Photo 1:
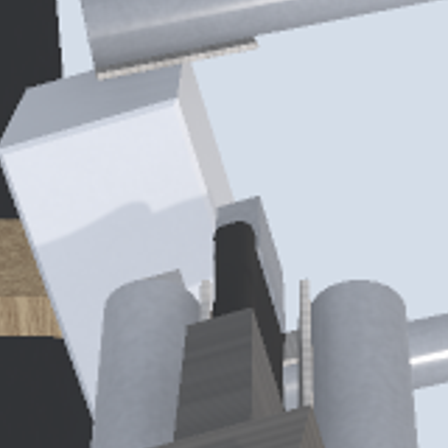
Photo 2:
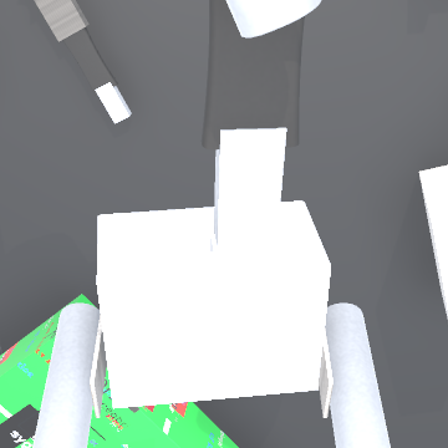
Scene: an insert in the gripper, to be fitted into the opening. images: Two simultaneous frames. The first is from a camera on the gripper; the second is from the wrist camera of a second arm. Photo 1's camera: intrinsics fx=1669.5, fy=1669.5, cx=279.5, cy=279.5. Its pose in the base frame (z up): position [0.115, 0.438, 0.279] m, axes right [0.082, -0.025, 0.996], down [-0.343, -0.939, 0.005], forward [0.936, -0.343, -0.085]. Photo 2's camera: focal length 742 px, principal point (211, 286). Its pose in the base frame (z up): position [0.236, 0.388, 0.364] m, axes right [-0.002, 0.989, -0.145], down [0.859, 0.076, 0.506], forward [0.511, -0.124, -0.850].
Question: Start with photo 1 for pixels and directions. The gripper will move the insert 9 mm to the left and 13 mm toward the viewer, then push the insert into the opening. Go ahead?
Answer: No. That move goes the wrong way. Move the insert 9 mm to the left and 13 mm away from the viewer. Then push it straight in.

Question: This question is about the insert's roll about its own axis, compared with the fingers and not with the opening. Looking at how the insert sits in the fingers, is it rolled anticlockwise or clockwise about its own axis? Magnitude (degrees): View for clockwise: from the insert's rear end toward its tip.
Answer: anticlockwise, 16.5°
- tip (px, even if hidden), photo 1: (250, 238)
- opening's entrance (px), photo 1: (167, 316)
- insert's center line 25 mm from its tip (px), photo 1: (249, 313)
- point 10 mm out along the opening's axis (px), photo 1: (164, 348)
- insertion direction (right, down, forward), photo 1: [-0.02, -0.34, 0.94]
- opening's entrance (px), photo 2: (182, 244)
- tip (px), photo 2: (244, 240)
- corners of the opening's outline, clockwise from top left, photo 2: (151, 237), (210, 232), (213, 251), (153, 256)
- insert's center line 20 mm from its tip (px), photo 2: (251, 121)
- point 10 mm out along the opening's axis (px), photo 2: (180, 195)
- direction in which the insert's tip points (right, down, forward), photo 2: [-0.02, 0.80, 0.59]
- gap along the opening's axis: 8 mm
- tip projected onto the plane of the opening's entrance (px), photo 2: (244, 283)
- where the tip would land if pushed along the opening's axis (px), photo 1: (249, 215)

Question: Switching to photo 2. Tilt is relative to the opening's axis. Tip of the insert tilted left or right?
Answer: Left

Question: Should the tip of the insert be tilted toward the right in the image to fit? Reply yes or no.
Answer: yes
